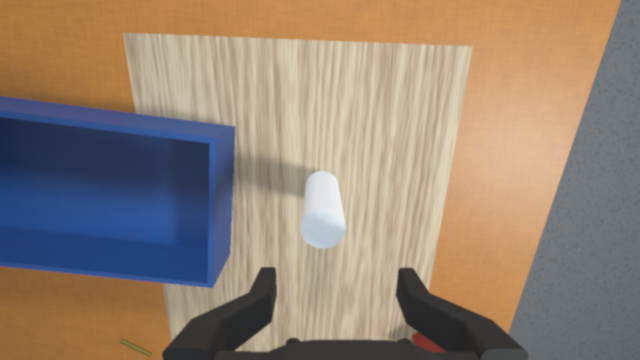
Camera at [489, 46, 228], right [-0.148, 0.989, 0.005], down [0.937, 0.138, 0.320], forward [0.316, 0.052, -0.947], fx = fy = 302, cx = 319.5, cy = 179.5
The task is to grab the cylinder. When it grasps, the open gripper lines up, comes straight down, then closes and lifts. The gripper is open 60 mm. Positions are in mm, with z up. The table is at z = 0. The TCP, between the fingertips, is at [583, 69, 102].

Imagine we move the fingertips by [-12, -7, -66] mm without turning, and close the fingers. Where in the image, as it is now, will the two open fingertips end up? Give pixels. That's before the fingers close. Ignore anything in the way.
[280, 205] and [367, 205]

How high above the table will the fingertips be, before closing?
36 mm

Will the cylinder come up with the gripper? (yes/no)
yes

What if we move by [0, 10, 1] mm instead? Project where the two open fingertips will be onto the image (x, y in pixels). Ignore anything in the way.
[295, 285] and [416, 286]

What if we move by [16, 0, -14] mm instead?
[277, 289] and [384, 289]

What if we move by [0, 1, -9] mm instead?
[280, 271] and [394, 272]

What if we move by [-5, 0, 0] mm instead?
[277, 273] and [399, 274]

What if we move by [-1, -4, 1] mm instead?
[268, 279] and [390, 280]

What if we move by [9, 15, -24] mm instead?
[306, 271] and [408, 271]

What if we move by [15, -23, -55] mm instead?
[251, 244] and [339, 244]

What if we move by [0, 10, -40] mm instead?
[300, 242] and [396, 243]
